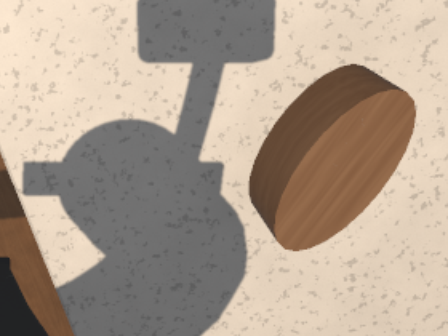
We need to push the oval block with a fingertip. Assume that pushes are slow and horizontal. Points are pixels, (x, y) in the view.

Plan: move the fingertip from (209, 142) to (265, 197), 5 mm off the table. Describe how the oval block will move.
It slides, and turns counterclockwise by about 30° (seen from above).
